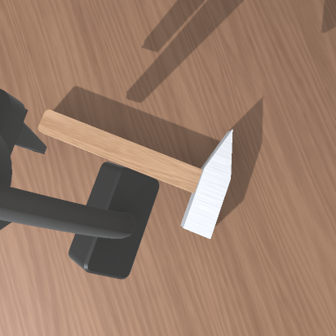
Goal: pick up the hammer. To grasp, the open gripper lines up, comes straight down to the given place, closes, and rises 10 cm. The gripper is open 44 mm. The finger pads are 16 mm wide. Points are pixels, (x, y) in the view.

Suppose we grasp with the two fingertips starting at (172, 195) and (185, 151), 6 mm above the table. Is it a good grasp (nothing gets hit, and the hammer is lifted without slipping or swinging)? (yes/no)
yes
